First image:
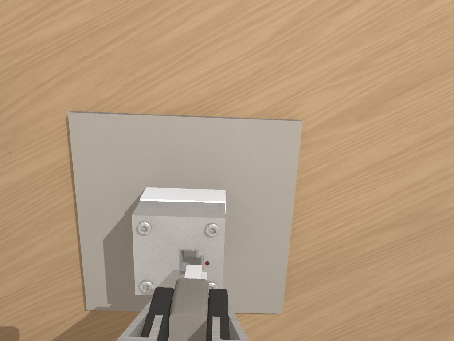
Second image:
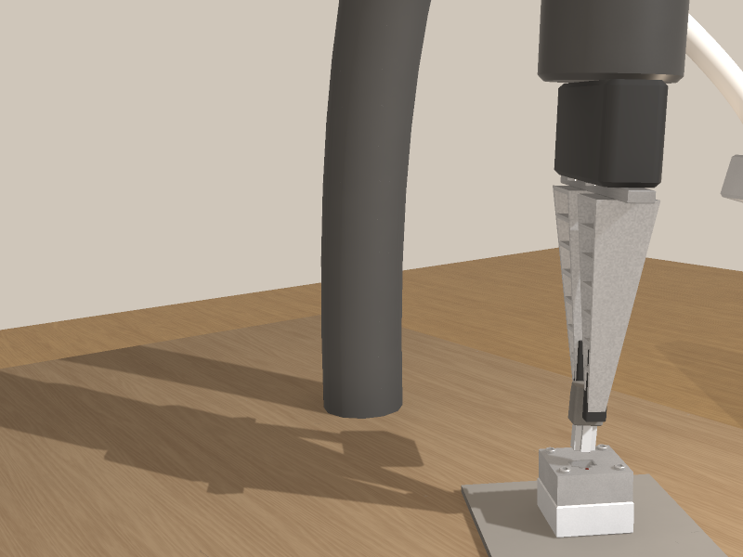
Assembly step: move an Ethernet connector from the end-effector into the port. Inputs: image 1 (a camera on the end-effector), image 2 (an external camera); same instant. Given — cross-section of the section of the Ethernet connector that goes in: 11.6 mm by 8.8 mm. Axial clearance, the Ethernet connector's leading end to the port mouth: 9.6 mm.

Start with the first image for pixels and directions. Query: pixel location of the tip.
(194, 276)
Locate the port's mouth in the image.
(188, 262)
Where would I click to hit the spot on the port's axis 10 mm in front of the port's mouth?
(186, 275)
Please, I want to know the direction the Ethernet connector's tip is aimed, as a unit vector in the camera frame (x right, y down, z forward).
[-0.04, -0.22, 0.98]
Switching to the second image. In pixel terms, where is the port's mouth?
(582, 463)
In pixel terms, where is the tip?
(582, 448)
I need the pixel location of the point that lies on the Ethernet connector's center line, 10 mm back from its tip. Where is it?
(584, 430)
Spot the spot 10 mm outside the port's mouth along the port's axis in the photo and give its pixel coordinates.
(582, 445)
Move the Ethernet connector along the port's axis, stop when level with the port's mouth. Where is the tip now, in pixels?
(582, 465)
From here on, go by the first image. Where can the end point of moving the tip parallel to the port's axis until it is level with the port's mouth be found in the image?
(195, 264)
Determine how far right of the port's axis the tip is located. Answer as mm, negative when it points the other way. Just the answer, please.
3.3
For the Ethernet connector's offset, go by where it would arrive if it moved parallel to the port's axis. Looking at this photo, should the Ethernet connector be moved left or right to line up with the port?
It should be moved left.
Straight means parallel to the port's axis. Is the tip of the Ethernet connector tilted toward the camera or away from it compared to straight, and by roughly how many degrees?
Away from the camera, 5°
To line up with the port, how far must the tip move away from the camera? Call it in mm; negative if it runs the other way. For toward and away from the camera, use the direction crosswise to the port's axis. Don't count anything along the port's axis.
-0.6
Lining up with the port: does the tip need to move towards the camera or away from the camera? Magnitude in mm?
0.6 mm towards
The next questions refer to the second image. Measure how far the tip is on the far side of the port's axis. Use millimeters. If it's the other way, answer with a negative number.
-3.3
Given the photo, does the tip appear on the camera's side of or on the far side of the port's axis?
Camera's side
